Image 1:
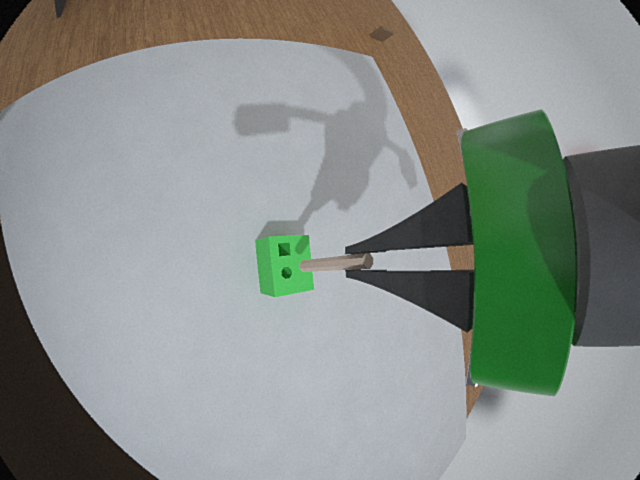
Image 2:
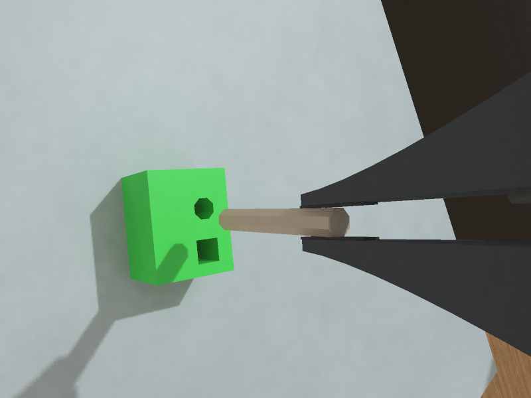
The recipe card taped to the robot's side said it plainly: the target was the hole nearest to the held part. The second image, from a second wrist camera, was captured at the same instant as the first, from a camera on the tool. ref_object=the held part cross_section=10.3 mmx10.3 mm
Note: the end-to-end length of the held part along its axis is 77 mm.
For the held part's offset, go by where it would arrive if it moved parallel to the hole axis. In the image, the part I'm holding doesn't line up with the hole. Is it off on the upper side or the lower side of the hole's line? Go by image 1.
upper
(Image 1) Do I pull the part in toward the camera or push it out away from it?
Pull it in toward the camera, 2.5 mm.
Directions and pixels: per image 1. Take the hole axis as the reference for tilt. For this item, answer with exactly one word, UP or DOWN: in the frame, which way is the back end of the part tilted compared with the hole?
UP
